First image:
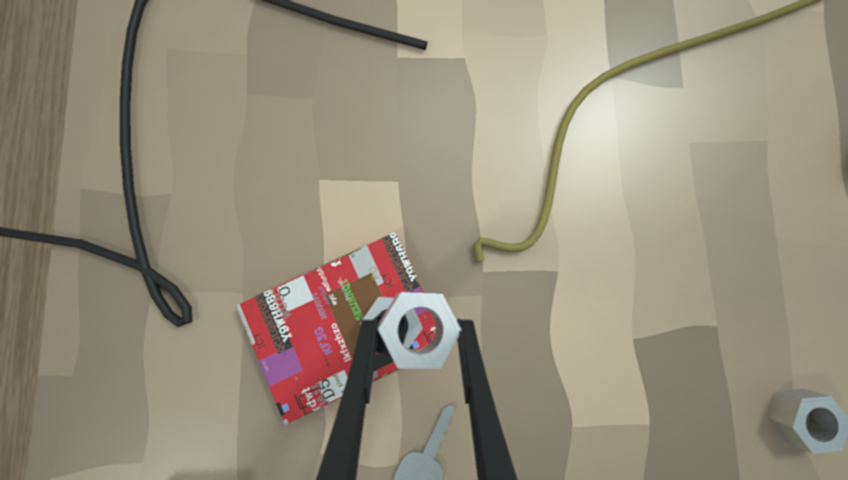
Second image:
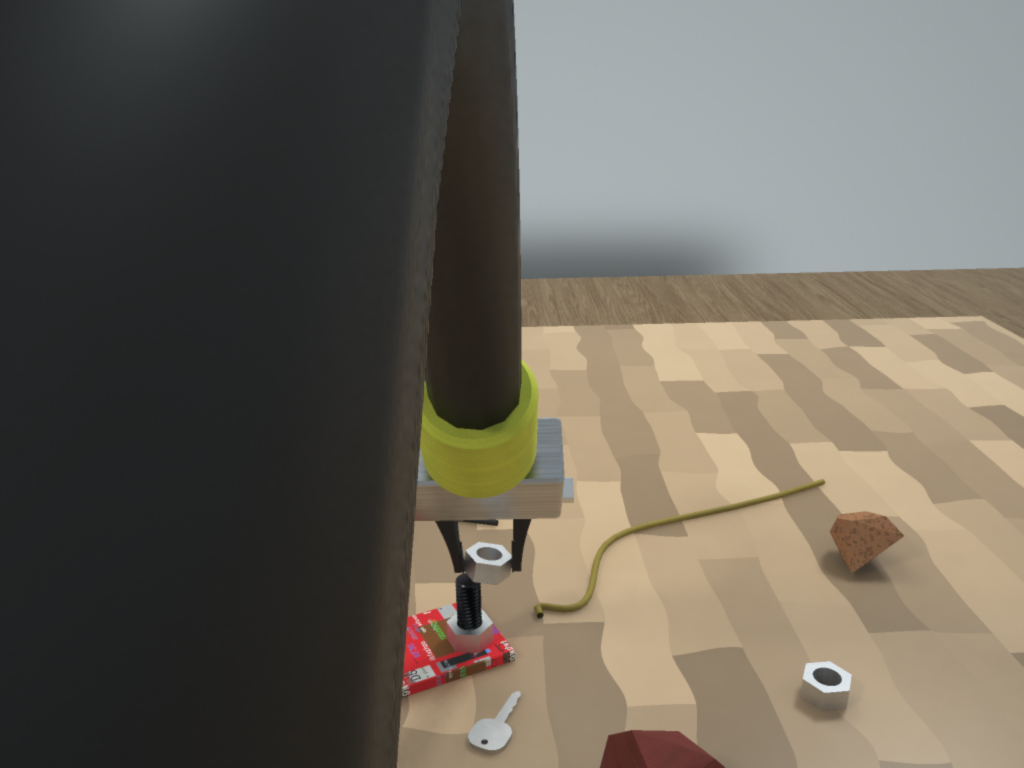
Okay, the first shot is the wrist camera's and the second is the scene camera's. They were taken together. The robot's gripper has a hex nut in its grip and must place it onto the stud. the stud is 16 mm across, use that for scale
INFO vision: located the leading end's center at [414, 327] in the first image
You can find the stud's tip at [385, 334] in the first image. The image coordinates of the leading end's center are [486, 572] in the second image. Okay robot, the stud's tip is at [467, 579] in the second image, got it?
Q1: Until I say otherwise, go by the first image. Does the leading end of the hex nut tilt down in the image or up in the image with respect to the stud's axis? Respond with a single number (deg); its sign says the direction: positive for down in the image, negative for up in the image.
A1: 3
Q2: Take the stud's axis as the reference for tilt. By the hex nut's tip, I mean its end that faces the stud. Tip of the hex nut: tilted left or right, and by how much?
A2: Left by 9°
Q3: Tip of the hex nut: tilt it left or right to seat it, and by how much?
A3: Right by 9°
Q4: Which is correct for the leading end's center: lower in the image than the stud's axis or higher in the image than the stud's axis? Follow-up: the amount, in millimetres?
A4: higher, 3 mm
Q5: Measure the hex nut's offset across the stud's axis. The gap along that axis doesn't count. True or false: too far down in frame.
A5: False
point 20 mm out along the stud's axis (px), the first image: [380, 342]
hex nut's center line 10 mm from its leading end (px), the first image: [419, 329]
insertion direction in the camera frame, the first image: [-0.02, 0.12, 0.99]
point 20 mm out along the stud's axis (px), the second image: [466, 551]
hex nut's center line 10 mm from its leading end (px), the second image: [488, 558]
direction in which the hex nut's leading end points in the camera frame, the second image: [-0.15, 0.94, 0.31]
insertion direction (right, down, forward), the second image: [0.02, 0.93, 0.36]
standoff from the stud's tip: 2 mm
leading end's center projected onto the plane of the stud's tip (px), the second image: [486, 576]
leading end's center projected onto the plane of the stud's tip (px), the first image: [414, 327]
